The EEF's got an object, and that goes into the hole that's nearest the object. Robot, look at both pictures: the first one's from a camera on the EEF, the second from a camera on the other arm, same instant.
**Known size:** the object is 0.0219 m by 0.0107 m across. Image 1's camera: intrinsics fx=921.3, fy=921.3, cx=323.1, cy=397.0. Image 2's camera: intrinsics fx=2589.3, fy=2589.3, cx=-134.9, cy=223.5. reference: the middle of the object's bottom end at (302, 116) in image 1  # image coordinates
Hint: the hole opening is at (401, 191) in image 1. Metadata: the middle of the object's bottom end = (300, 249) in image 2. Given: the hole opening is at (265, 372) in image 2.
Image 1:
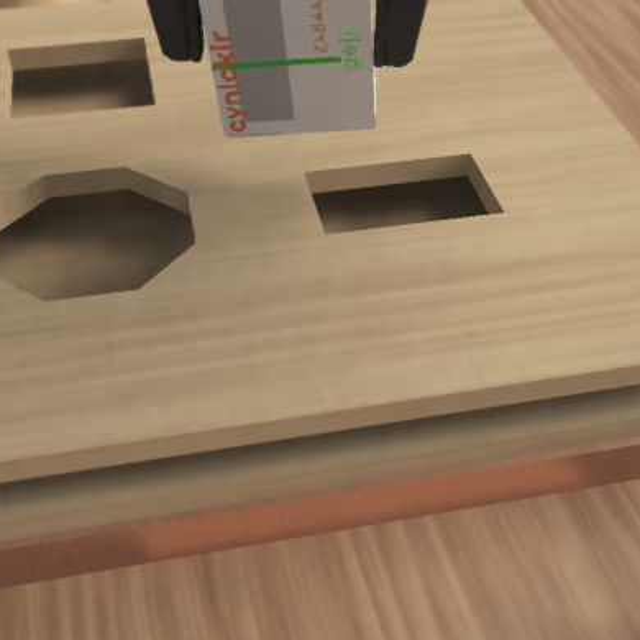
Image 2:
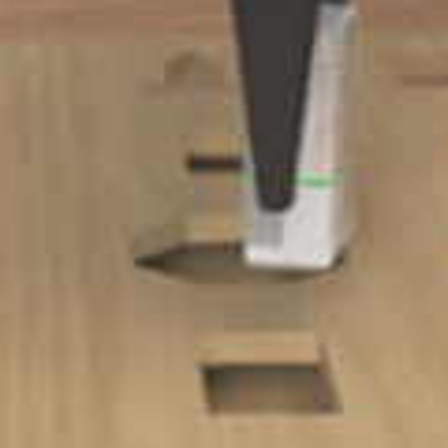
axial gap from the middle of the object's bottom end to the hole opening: 11.5 mm
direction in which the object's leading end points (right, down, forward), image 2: [0.02, 0.97, 0.22]
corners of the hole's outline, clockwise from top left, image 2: (193, 333), (320, 332), (344, 414), (207, 415)
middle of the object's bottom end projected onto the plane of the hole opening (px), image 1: (302, 182)
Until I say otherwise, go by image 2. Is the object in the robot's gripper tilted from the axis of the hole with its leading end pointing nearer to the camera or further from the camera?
nearer
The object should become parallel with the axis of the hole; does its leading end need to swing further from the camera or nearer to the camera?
further
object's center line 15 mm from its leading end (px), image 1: (290, 17)
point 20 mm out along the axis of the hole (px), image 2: (268, 223)
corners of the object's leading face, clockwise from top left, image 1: (237, 104), (371, 95), (371, 129), (230, 137)
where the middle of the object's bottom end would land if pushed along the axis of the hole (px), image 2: (298, 330)
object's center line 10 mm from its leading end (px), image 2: (301, 174)
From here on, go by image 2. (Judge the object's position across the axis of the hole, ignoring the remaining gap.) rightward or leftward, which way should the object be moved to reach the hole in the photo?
leftward
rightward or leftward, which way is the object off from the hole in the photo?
rightward
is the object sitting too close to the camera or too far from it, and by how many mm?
too far from the camera, 15.1 mm
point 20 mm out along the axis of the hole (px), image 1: (411, 70)
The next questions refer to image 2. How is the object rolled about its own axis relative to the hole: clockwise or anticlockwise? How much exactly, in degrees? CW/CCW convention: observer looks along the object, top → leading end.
clockwise, 14°
